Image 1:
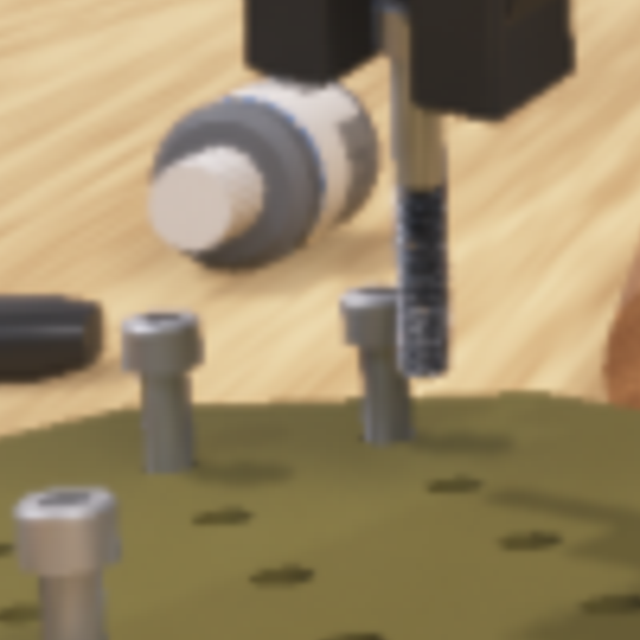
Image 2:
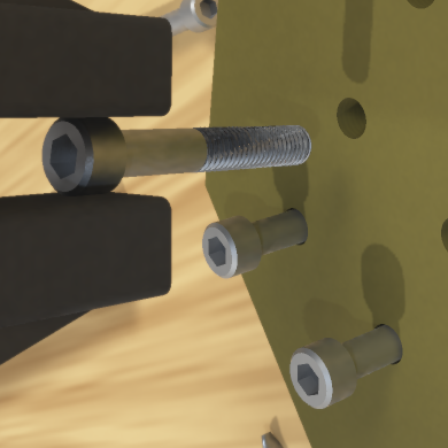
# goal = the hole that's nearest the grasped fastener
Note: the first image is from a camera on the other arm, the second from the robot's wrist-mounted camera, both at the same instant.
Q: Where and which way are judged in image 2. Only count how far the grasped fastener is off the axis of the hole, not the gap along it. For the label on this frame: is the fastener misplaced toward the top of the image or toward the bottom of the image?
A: Bottom
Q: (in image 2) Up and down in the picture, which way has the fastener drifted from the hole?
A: Down
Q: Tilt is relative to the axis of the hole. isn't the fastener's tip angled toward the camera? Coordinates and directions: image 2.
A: no
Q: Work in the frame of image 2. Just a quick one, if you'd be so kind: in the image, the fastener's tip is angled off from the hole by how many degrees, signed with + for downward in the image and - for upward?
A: +7°
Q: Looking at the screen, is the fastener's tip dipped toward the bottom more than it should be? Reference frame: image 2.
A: Yes
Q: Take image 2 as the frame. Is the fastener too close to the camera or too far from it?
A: Too close
